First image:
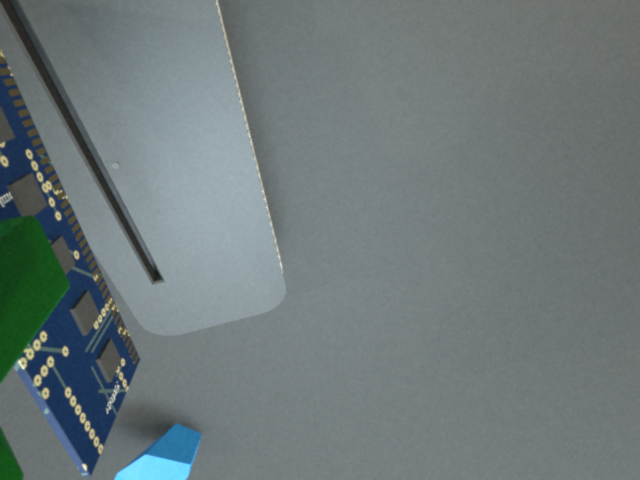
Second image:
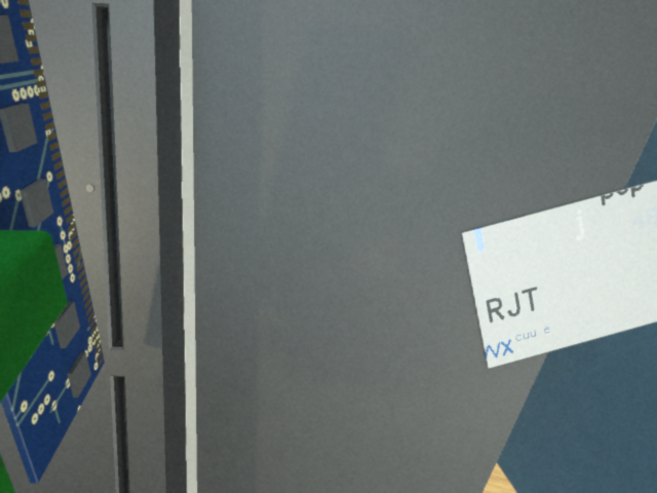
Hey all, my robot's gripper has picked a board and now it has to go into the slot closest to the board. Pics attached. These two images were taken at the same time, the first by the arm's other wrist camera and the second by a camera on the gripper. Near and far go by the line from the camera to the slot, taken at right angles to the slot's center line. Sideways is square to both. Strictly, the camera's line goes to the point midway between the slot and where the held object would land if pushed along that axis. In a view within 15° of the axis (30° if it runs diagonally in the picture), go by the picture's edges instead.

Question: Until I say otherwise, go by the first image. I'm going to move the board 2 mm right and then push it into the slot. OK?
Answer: No. Swing the board's tail end 14° right and 8° away from the camera, pivoting on its leading end. Then make that move, and guide it straight in.

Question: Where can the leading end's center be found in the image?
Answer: (71, 212)

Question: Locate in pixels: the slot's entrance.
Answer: (97, 169)

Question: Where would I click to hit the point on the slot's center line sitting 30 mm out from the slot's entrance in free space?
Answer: (75, 237)

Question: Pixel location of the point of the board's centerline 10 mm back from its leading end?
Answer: (50, 230)

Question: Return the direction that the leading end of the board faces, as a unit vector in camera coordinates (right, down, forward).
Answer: [-0.09, -0.44, 0.90]

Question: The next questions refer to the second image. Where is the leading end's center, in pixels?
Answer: (67, 202)

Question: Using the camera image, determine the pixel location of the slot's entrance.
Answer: (109, 189)

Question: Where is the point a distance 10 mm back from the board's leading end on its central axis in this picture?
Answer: (45, 219)

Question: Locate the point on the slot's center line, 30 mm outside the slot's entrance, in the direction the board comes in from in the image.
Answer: (35, 197)

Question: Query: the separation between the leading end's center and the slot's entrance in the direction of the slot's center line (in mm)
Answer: 22 mm

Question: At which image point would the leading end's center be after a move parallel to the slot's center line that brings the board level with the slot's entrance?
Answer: (115, 195)

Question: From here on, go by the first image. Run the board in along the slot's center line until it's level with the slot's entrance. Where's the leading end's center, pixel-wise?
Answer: (87, 165)
